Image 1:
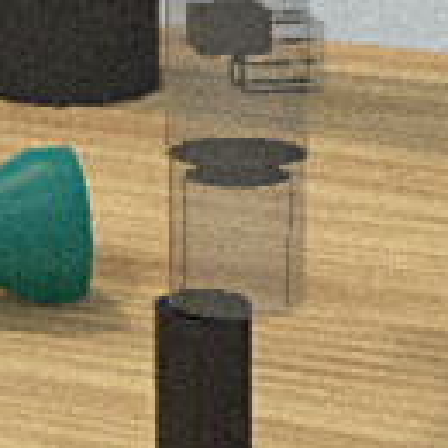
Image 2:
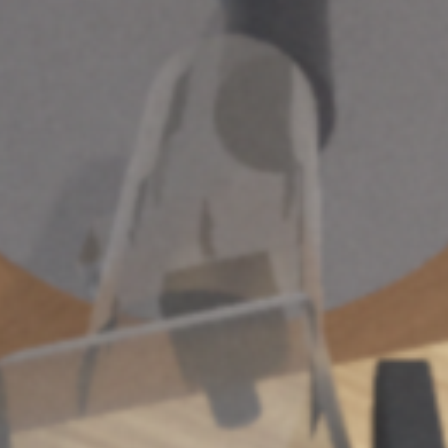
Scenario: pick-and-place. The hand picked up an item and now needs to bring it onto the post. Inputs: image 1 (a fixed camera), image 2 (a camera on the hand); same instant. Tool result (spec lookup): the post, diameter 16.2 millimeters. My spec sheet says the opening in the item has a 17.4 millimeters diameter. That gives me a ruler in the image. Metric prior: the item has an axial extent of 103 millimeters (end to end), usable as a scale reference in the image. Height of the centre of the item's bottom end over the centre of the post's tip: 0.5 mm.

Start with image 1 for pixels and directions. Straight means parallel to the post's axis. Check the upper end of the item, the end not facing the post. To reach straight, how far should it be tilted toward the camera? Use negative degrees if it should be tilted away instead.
2.0°
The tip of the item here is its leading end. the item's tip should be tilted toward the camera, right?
no
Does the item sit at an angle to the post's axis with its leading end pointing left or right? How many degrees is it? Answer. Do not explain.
Left, 0.5°
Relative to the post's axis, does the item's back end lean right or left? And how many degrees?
Right, 0.5°
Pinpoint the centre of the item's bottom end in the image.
(236, 300)
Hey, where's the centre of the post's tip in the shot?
(202, 304)
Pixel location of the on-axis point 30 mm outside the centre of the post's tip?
(201, 126)
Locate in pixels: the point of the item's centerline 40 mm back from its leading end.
(237, 60)
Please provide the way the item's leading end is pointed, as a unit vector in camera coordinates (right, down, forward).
[0.00, 0.99, 0.12]
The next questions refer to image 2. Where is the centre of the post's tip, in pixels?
(274, 115)
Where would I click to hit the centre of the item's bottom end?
(231, 118)
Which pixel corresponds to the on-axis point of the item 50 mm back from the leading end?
(210, 301)
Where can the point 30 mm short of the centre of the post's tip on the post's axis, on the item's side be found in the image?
(271, 205)
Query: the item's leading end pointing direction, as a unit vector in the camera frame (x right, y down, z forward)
[0.03, -0.58, 0.82]
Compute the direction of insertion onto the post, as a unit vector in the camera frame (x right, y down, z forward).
[0.03, -0.55, 0.84]
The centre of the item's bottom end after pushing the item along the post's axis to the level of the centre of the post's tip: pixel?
(231, 116)
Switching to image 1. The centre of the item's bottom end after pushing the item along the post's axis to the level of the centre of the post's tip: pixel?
(236, 303)
